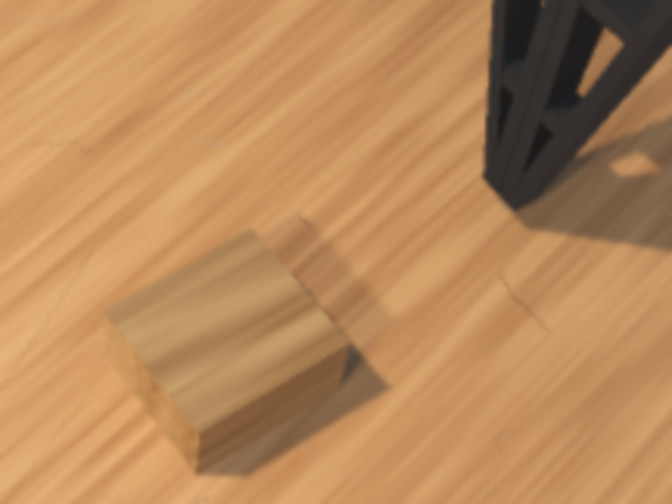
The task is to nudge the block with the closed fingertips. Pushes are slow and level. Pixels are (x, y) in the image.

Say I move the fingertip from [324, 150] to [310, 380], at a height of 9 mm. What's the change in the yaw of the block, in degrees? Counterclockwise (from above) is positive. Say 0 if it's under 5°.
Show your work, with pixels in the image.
In the image, it goes mostly down.
The center of mass is at [223, 350]. Projected to the push's height, it's at [224, 343].
The push's line passes right of the center of mass.
Pushing down, right of the center of mass, turns it clockwise.
Answer: -28
